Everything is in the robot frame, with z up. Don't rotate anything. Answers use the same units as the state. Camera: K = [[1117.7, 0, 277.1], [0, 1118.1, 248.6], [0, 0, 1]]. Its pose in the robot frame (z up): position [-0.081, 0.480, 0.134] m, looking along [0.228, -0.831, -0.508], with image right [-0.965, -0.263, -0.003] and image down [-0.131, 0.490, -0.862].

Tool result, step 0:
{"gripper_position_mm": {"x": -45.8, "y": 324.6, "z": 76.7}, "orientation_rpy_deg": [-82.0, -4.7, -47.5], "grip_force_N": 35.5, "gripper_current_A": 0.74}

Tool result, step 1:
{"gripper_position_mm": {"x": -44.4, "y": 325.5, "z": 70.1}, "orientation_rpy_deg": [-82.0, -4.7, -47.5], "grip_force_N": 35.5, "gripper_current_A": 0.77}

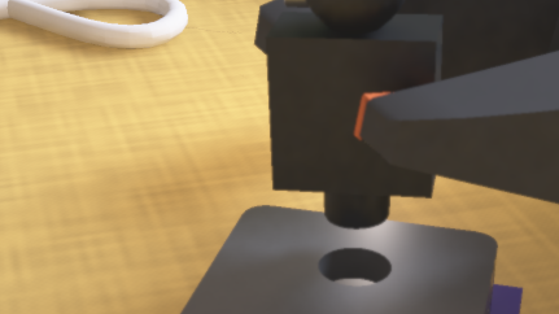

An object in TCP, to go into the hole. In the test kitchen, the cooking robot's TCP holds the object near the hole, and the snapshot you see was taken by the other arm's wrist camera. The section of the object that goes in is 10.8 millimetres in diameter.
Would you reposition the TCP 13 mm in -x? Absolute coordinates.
{"x": -57.4, "y": 325.5, "z": 70.1}
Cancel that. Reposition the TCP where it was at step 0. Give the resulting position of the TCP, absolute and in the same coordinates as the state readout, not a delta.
{"x": -45.8, "y": 324.6, "z": 76.7}
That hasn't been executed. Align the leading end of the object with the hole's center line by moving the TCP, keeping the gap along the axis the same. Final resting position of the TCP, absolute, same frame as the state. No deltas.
{"x": -45.3, "y": 330.4, "z": 70.1}
